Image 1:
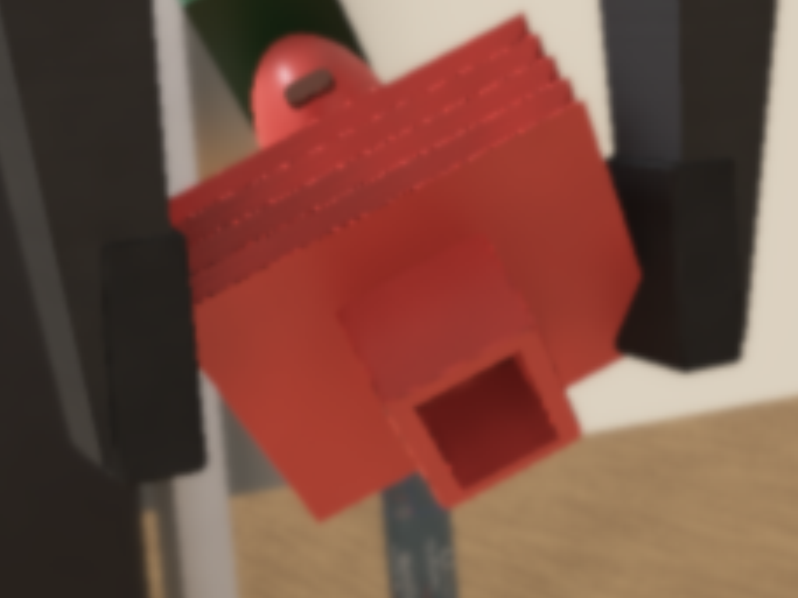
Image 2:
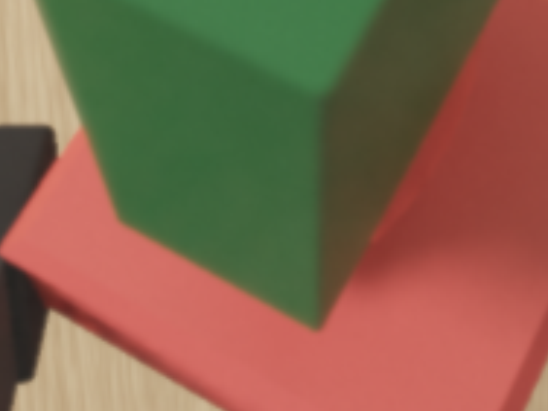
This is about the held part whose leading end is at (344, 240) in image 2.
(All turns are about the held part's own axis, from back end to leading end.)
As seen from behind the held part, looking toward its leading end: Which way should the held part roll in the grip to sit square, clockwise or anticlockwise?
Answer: anticlockwise

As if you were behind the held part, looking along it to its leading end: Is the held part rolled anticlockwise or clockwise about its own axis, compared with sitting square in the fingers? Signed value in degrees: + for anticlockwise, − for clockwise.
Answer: -30
